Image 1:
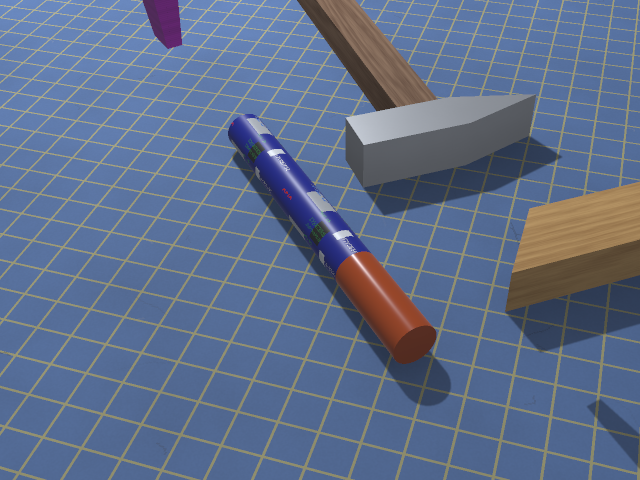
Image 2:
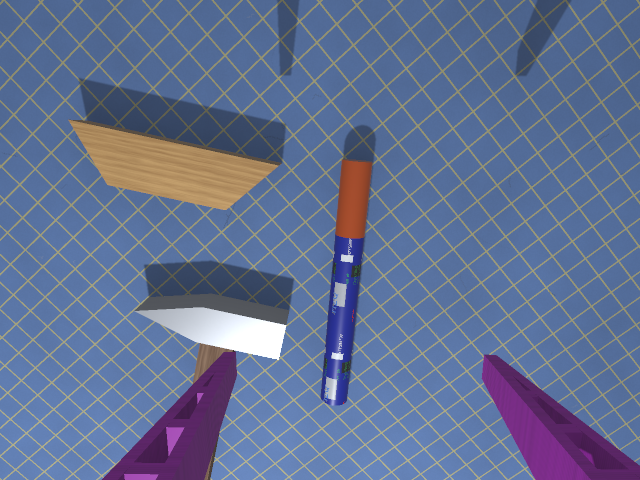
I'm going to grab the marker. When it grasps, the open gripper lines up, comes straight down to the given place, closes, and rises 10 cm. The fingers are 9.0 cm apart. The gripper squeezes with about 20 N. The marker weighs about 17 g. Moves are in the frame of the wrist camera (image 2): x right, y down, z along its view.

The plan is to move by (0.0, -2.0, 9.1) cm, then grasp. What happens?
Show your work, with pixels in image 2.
Open fingertips: (265, 284) and (424, 286)
Their height above the table: 0.5 cm
Way in: clear.
The fingers overlap it by 1.1 cm from their tips.
Width at the pads: 1.6 cm
Once gripped, the pads press on it head-on.
Weight: about 17 g
Center of mass: (344, 286), 0.1 cm horizontally from the middle of where it's gripped
The pads can hold that.
Answer: It's held firmly, and lifts cleanly.
